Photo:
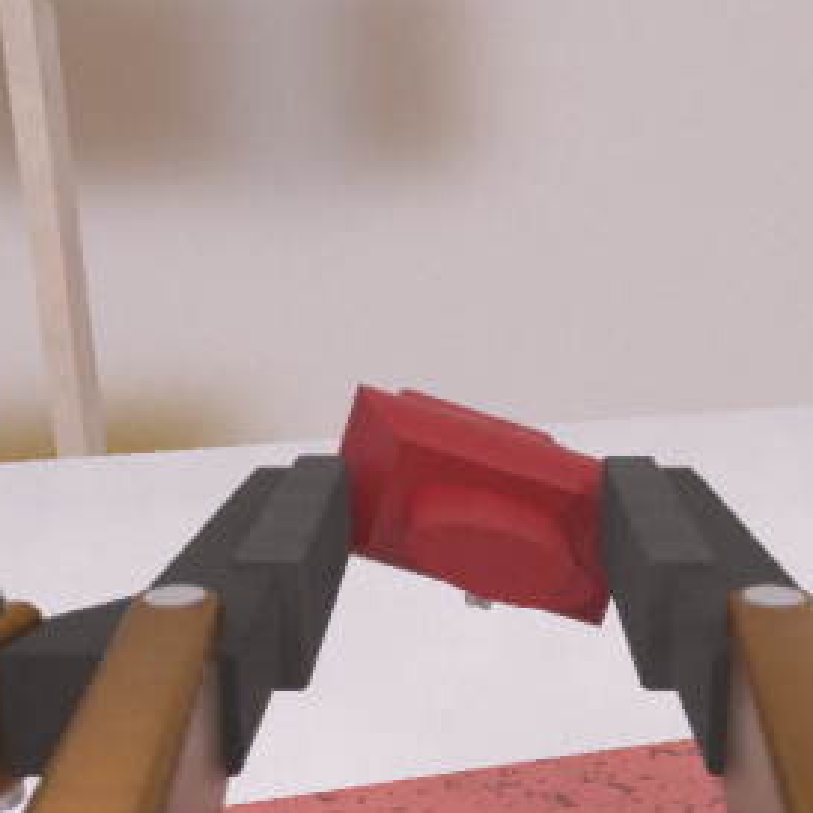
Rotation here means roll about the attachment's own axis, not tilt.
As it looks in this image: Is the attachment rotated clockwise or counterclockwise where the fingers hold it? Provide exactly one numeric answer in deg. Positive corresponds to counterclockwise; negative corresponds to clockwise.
-18

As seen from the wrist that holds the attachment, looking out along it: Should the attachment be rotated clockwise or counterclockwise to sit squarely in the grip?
Counterclockwise

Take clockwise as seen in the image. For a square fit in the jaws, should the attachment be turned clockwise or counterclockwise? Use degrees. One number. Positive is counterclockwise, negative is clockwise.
18
